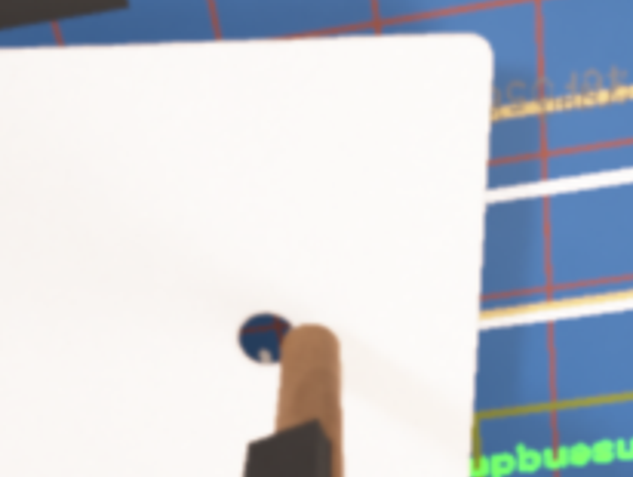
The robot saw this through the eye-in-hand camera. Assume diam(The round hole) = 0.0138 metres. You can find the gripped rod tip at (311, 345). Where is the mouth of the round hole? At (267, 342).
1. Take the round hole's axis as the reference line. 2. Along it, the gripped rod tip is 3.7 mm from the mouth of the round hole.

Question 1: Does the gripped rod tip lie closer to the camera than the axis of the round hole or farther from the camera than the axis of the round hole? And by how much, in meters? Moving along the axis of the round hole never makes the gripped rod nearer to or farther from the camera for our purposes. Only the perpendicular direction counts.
0.0023 m closer

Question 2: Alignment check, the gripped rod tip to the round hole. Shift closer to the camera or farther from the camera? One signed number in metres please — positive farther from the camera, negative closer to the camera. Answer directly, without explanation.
0.0023
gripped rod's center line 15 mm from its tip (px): (310, 381)
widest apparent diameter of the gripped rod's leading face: 44 px
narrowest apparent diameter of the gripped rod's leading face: 39 px
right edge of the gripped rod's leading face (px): (333, 347)
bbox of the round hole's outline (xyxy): [236, 315, 297, 368]
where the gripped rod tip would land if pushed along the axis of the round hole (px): (311, 337)
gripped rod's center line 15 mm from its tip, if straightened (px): (310, 380)
